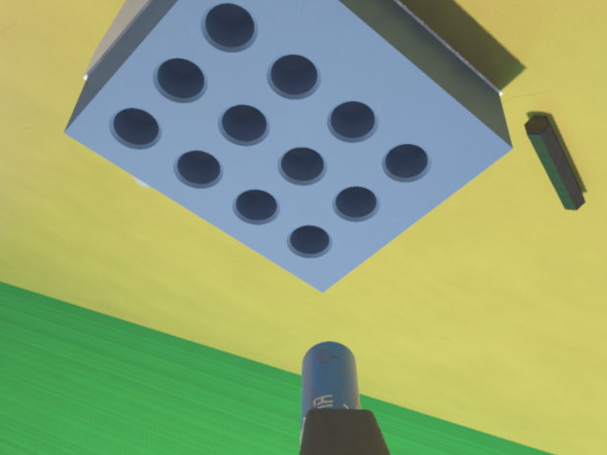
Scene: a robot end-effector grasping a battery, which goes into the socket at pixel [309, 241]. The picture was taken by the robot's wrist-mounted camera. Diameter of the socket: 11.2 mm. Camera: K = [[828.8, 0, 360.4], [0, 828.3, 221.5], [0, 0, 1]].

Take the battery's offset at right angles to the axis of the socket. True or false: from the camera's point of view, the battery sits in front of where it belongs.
True
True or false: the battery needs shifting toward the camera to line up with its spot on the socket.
False
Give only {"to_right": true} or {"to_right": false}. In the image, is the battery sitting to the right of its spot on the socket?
{"to_right": true}
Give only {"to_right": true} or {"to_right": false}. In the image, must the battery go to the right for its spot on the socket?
{"to_right": false}
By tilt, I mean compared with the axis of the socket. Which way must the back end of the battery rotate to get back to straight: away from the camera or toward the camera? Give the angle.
Away from the camera, 22°
